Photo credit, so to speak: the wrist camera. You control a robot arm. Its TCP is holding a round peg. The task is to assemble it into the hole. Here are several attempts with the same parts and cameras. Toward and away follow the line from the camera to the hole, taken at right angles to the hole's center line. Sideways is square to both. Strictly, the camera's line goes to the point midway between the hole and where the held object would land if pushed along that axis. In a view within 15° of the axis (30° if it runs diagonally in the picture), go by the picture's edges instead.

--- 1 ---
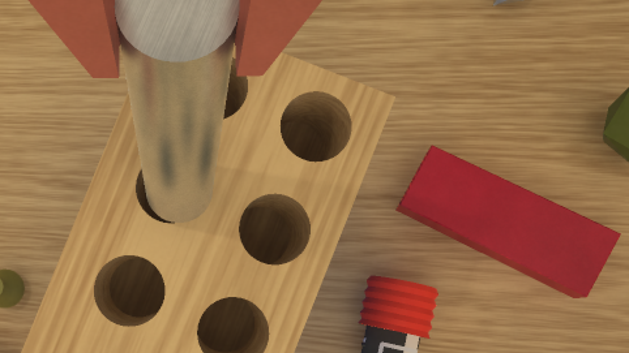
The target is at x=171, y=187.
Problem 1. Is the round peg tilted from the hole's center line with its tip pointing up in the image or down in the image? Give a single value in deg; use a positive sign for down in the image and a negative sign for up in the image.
+9.5

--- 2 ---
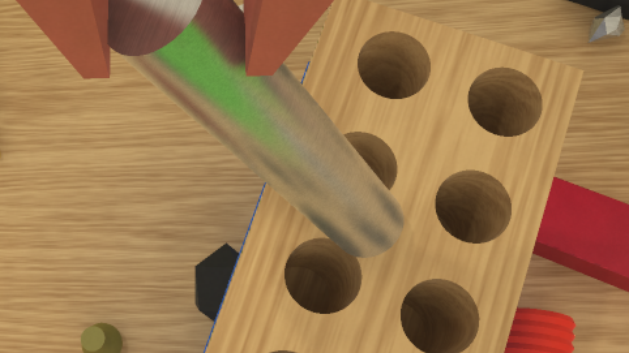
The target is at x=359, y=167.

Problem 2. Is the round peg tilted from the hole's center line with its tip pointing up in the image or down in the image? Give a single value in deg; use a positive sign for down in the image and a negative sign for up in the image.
+7.9

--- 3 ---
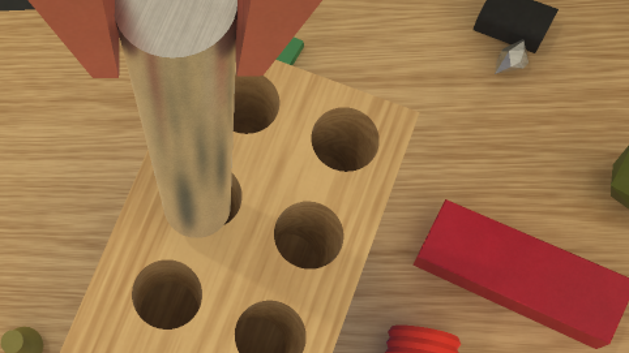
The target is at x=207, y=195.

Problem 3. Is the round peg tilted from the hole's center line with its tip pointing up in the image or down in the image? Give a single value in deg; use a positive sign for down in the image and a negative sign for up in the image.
+2.8

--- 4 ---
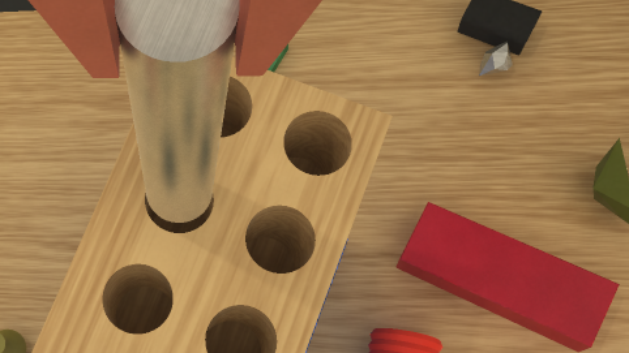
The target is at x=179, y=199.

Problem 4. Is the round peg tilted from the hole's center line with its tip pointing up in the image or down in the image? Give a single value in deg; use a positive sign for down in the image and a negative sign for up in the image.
0.0

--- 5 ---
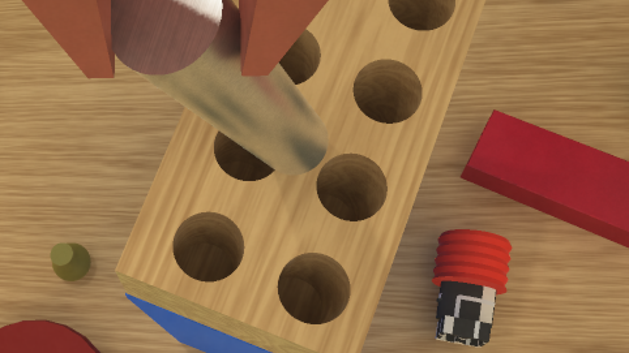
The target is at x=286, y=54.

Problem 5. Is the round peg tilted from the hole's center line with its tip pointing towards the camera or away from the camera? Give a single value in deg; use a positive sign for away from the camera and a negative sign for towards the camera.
+14.1

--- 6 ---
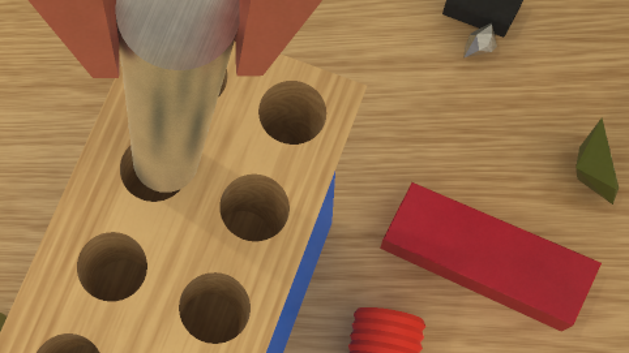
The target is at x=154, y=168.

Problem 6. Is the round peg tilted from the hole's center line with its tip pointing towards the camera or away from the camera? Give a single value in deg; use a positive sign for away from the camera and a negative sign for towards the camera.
+5.6

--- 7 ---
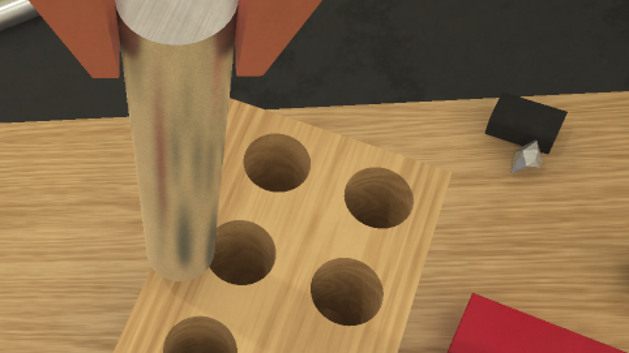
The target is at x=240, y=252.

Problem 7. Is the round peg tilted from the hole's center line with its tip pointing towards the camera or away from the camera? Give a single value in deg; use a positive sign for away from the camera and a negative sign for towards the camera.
+0.8
